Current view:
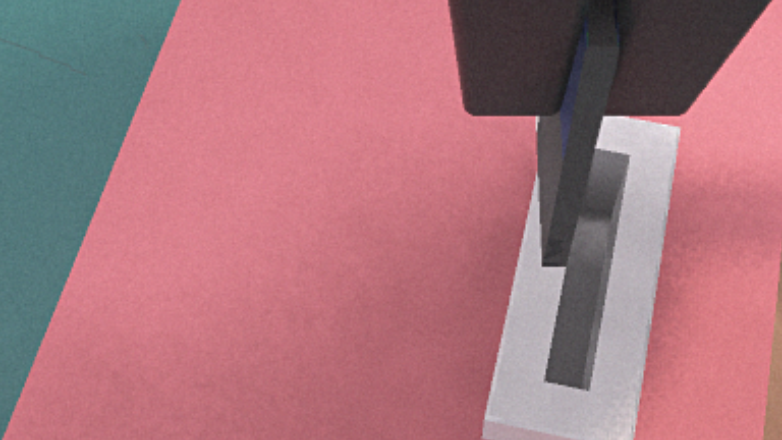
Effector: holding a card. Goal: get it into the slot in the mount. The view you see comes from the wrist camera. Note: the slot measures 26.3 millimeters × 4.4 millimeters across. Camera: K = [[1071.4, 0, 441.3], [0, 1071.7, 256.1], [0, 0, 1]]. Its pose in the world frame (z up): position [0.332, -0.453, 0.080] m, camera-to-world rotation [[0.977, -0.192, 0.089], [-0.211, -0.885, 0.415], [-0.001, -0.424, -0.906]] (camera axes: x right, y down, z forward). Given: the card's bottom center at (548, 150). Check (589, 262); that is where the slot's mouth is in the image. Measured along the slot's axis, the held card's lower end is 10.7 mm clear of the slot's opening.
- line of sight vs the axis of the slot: 25.9°
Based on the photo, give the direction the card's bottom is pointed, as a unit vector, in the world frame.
[0.00, 0.00, -1.00]
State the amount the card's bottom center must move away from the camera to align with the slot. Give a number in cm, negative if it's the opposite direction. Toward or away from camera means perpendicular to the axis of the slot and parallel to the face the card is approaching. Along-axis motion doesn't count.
-0.5
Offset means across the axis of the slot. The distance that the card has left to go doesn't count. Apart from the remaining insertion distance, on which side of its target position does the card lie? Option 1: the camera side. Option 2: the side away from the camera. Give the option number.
2
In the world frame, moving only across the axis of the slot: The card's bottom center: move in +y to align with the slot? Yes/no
no
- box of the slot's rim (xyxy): [543, 147, 630, 391]
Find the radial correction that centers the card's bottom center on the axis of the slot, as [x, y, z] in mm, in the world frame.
[3.3, -7.4, 0.0]
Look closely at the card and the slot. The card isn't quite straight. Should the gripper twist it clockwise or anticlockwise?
clockwise
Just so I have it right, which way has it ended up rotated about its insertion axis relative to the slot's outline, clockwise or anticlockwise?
Anticlockwise
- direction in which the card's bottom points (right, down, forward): [0.00, 0.43, 0.90]
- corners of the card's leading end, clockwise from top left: (532, 44), (553, 44), (565, 268), (541, 268)
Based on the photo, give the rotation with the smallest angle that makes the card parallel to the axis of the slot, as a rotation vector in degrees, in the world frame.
[0, 0, 0]
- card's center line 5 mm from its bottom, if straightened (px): (553, 121)
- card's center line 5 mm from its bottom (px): (553, 121)
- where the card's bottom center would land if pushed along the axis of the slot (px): (538, 204)
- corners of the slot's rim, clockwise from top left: (588, 147), (630, 154), (589, 391), (543, 381)
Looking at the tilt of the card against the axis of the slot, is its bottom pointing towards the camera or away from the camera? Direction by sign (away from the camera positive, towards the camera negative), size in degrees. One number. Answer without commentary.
-0.2
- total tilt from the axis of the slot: 0.2°
